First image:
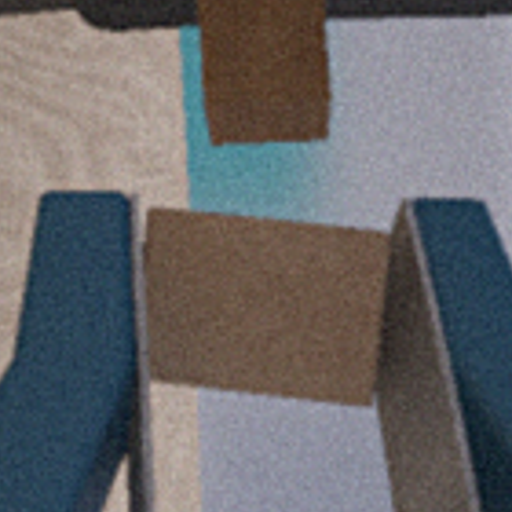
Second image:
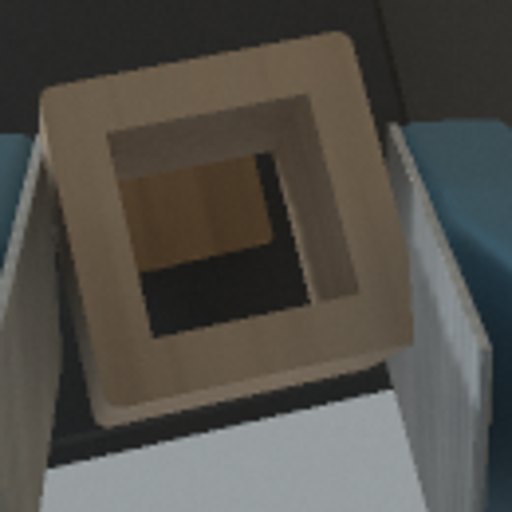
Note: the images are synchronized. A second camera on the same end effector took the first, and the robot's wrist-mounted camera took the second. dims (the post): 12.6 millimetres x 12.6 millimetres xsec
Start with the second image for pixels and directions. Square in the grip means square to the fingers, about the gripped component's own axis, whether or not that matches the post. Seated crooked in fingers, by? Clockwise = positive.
-12°
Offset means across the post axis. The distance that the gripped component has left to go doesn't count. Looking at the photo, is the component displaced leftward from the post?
No
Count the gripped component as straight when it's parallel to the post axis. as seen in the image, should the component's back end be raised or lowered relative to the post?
it should be lowered.
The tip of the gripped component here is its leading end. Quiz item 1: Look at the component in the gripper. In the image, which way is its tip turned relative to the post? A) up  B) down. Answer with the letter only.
B
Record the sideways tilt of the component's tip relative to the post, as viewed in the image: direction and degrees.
Left, 6°
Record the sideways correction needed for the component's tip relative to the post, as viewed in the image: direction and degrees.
Right, 6°
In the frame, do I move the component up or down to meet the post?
up
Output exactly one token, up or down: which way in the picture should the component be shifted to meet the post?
up
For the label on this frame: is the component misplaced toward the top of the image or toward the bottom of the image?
Bottom
